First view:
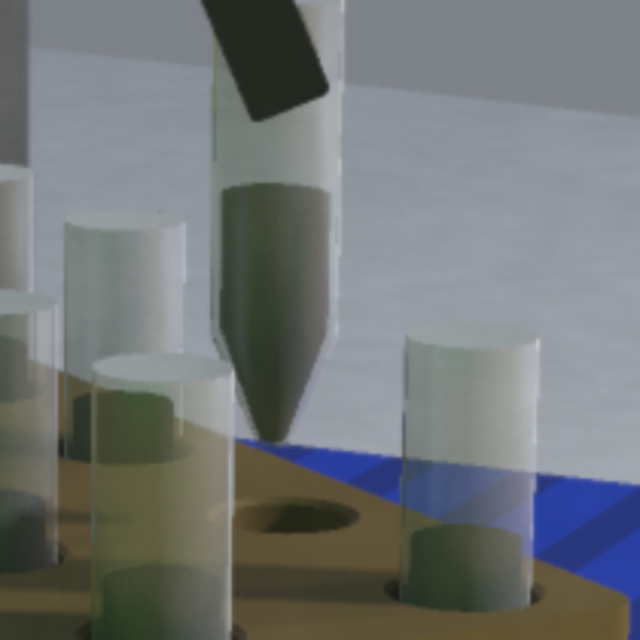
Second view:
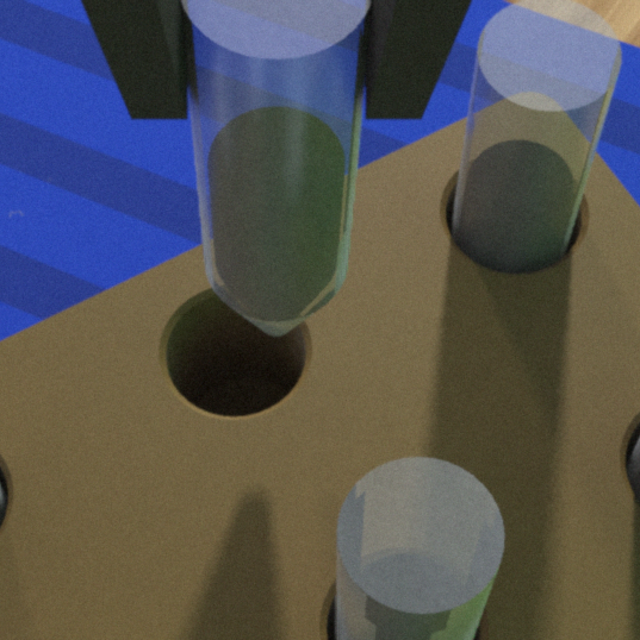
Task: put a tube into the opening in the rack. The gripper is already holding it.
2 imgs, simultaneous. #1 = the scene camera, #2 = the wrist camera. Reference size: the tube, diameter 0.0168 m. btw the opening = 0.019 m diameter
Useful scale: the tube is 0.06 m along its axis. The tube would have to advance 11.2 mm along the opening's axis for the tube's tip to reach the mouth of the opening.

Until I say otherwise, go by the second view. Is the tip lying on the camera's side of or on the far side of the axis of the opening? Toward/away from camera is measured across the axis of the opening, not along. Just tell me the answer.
camera's side
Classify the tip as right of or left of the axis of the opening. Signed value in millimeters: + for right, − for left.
+5.7
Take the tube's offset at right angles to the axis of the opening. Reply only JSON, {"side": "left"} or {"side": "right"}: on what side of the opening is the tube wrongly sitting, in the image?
{"side": "right"}
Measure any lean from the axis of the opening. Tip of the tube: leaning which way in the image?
Left
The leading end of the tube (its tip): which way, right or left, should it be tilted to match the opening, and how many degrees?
Right, 2°
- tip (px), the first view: (272, 444)
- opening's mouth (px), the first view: (283, 515)
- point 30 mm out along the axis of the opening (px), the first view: (287, 297)
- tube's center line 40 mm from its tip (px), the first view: (276, 148)
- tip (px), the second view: (276, 321)
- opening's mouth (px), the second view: (235, 350)
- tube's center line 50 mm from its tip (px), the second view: (276, 59)
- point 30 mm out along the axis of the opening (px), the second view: (218, 227)
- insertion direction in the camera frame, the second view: [0.04, 0.40, 0.92]
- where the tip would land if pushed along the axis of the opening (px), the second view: (279, 362)
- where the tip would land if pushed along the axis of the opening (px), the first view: (271, 525)
